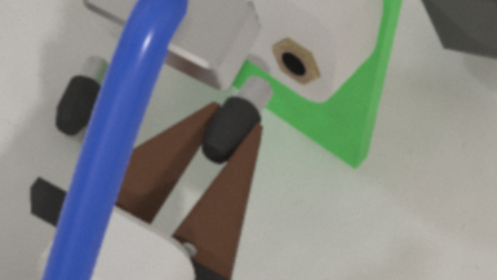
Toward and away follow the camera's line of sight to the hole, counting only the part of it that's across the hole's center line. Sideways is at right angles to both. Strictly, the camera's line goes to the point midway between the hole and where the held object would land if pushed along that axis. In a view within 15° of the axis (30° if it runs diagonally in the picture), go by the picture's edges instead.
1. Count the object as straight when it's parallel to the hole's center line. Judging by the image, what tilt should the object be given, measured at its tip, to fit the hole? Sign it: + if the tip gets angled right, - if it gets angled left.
8.2°
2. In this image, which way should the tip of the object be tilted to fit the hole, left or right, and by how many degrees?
Right, 8.2 degrees
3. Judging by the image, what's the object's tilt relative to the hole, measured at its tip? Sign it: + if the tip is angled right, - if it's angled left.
-8.2°
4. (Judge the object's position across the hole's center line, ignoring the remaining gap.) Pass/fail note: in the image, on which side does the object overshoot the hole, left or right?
Left
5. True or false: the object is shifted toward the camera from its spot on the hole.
False
